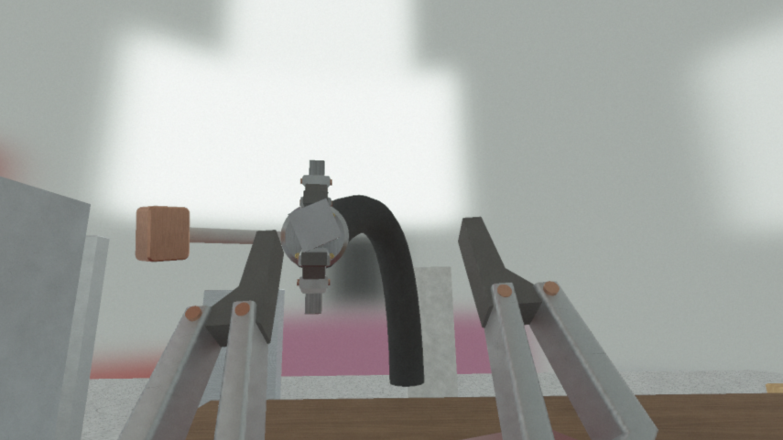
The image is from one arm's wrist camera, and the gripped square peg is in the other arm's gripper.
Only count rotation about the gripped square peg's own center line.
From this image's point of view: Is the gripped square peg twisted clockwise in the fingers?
no
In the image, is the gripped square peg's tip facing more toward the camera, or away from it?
toward
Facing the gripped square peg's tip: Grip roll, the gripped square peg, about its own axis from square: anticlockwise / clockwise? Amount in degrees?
anticlockwise, 24°
